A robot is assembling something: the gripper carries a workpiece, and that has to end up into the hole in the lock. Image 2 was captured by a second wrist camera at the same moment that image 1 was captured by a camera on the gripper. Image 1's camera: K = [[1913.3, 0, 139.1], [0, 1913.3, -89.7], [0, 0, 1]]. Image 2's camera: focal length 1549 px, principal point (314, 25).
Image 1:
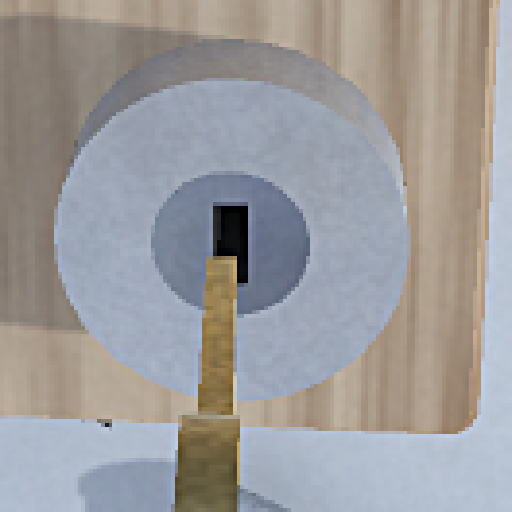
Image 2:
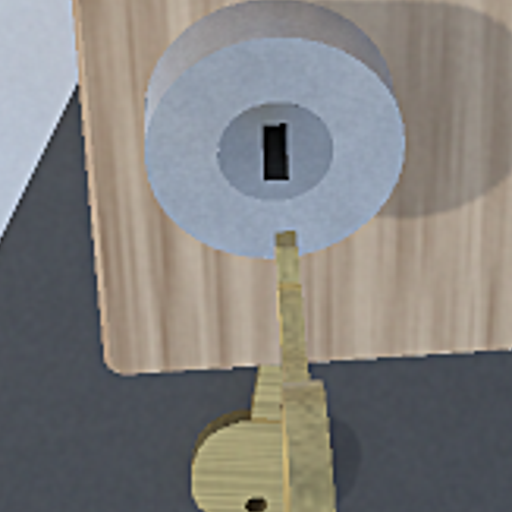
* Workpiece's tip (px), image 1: (221, 278)
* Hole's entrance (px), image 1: (230, 244)
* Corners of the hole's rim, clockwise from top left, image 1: (213, 202), (248, 203), (247, 285), (213, 284)
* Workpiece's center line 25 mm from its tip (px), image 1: (213, 478)
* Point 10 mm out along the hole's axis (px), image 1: (224, 305)
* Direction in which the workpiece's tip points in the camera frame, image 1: [0.06, -0.30, 0.95]
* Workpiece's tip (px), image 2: (285, 239)
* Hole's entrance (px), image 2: (275, 152)
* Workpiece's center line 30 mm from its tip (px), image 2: (300, 444)
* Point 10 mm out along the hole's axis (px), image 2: (282, 205)
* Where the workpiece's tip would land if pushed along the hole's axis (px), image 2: (277, 175)
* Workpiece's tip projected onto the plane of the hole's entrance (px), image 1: (228, 209)
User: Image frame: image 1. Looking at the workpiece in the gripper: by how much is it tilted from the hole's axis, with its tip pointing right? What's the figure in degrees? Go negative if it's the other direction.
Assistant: -2
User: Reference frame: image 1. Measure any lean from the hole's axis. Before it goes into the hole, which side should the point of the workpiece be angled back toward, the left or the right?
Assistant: It should be angled back toward the right.
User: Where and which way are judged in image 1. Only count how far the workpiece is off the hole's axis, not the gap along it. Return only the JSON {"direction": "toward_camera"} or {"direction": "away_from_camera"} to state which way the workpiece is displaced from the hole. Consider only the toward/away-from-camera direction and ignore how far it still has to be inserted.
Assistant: {"direction": "toward_camera"}
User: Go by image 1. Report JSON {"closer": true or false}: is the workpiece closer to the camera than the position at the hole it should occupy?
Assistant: {"closer": true}
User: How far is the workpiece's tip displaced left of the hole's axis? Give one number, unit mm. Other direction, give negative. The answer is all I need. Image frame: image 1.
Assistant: 0.4
